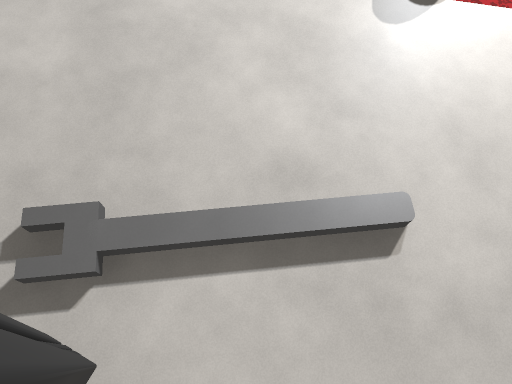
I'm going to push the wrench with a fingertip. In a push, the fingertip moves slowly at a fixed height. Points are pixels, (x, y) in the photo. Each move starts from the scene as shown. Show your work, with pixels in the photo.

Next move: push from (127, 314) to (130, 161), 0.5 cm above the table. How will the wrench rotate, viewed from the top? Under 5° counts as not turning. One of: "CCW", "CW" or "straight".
Center of mass: (203, 228)
Looking along the push, its line passes 3.6 cm left of the center of mass.
Pushing on the left turns it clockwise.
Answer: CW

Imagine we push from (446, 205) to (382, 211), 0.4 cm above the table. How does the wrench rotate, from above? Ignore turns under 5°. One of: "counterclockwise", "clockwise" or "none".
Center of mass: (203, 228)
The line of the push goes through the center of mass.
That leaves almost no lever to turn it.
Answer: none

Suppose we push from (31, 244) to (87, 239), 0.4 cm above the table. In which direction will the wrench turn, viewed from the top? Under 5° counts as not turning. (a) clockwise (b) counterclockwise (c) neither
Center of mass: (203, 228)
The line of the push goes through the center of mass.
That leaves almost no lever to turn it.
Answer: c

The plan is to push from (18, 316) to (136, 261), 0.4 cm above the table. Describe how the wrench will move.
Center of mass: (203, 228)
Looking along the push, its line passes 0.1 cm right of the center of mass.
That leaves almost no lever to turn it.
Answer: It slides along with almost no turn.
